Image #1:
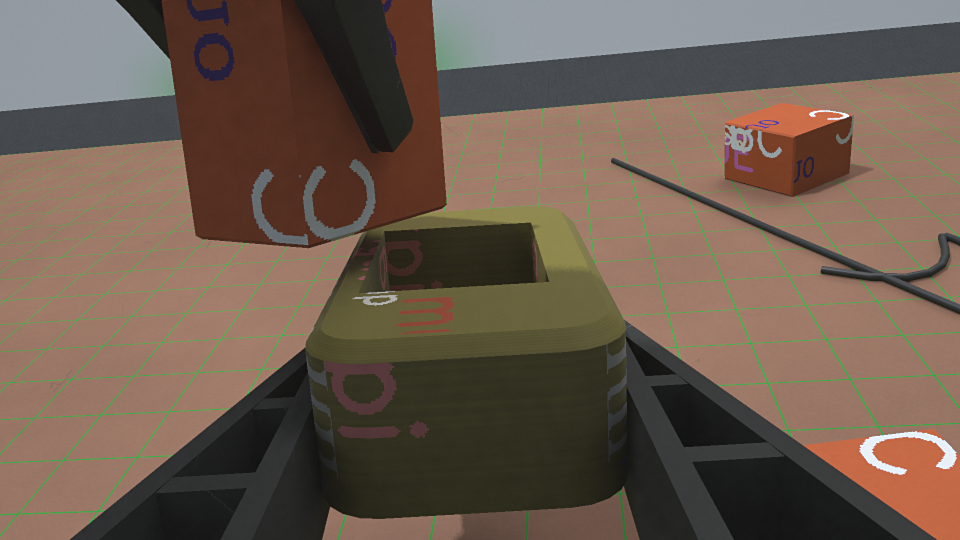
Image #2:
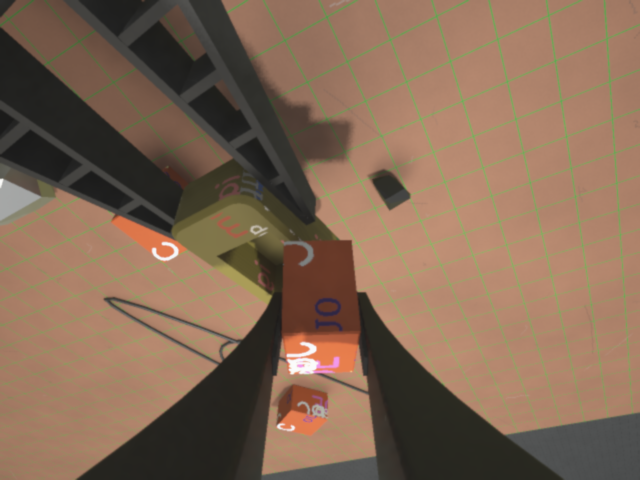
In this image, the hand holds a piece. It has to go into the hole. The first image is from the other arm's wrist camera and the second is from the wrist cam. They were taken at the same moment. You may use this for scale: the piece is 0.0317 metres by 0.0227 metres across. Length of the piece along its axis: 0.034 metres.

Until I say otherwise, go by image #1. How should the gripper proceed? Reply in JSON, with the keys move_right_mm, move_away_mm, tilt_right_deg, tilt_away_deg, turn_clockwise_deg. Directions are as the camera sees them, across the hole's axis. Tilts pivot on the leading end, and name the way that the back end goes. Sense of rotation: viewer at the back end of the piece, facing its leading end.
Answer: {"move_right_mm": 19.0, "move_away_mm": -5.1, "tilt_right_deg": 0, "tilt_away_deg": -3, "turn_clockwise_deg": -33}
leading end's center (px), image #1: (328, 223)
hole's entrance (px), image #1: (455, 253)
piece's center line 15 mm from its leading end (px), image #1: (317, 125)
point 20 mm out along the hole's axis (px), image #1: (446, 121)
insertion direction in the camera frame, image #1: [0.06, 0.96, 0.28]
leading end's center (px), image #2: (317, 265)
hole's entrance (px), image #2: (271, 267)
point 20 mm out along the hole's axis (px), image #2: (267, 313)
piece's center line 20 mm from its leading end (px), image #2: (319, 315)
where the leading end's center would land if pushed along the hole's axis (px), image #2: (317, 254)
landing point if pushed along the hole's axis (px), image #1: (331, 255)
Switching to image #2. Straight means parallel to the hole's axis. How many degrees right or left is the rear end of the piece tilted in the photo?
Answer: 1.9° right.
